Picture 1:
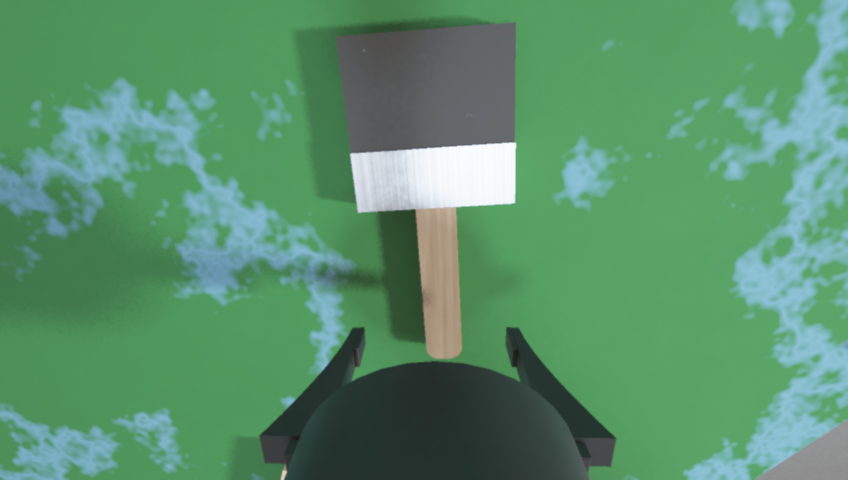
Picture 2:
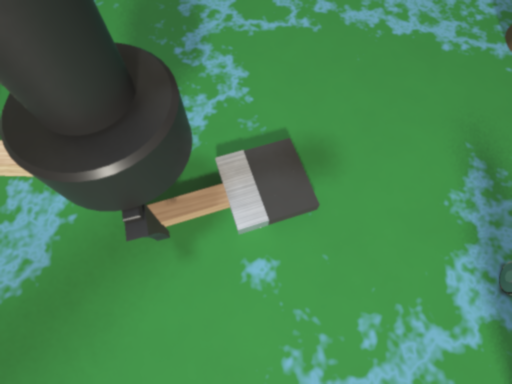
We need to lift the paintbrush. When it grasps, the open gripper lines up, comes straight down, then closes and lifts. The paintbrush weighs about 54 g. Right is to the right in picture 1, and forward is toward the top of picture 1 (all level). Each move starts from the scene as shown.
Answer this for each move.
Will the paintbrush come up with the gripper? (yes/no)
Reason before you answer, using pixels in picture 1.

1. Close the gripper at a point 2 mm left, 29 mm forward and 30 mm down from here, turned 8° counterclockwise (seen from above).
Open fingertips: [368, 255] and [494, 238]
Their height above the table: 6 mm
Way in: clear.
The fingers overlap it by 6 mm from their tips.
Width at the pads: 18 mm
Once gripped, the pads press on it about 5° from head-on.
Weight: about 54 g
Center of mass: [433, 176], 33 mm horizontally from the middle of where it's gripped
The pads can hold that.
Answer: yes

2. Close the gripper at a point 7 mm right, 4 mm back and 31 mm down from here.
Open fingertips: [388, 307] and [507, 307]
Their height above the table: 5 mm
Way in: clear.
The fingers overlap it by 7 mm from their tips.
Width at the pads: 18 mm
Once gripped, the pads press on it about 5° from head-on.
Weight: about 54 g
Center of mass: [433, 176], 68 mm horizontally from the middle of where it's gripped
The pads can hold that.
Answer: yes

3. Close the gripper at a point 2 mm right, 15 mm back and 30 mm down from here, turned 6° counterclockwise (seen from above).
Open fingertips: [380, 333] and [497, 321]
Their height above the table: 6 mm
Way in: clear.
The fingers overlap it by 6 mm from their tips.
Width at the pads: 18 mm
Once gripped, the pads press on it about 5° from head-on.
Weight: about 54 g
Center of mass: [433, 176], 79 mm horizontally from the middle of where it's gripped
The pads can hold that.
Answer: yes

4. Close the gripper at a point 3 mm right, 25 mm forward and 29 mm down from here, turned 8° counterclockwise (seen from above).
Open fingertips: [379, 264] and [505, 248]
Their height above the table: 7 mm
Way in: clear.
The fingers overlap it by 5 mm from their tips.
Width at the pads: 17 mm
Once gripped, the pads press on it head-on.
Weight: about 54 g
Center of mass: [433, 176], 39 mm horizontally from the middle of where it's gripped
The pads can hold that.
Answer: yes

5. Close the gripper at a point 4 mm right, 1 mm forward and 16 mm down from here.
Open fingertips: [378, 314] and [507, 314]
Their height above the table: 20 mm
Way in: clear.
Between the pads: nothing. They close 8 mm short of it.
Answer: no

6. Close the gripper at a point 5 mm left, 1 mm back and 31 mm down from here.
Open fingertips: [365, 302] and [485, 301]
Their height above the table: 5 mm
Way in: clear.
The fingers overlap it by 7 mm from their tips.
Width at the pads: 17 mm
Once gripped, the pads press on it head-on.
Weight: about 54 g
Center of mass: [433, 176], 65 mm horizontally from the middle of where it's gripped
The pads can hold that.
Answer: yes

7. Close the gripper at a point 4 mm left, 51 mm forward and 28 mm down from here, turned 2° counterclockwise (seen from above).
Open fingertips: [360, 206] and [494, 201]
Their height above the table: 7 mm
Way in: a finger hits the paintbrush at [499, 195].
Answer: no

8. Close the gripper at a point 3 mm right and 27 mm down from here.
Open fingertips: [379, 304] and [501, 304]
Their height above the table: 9 mm
Way in: clear.
The fingers overlap it by 3 mm from their tips.
Width at the pads: 17 mm
Once gripped, the pads press on it head-on.
Weight: about 54 g
Center of mass: [433, 176], 64 mm horizontally from the middle of where it's gripped
The pads can hold that.
Answer: yes
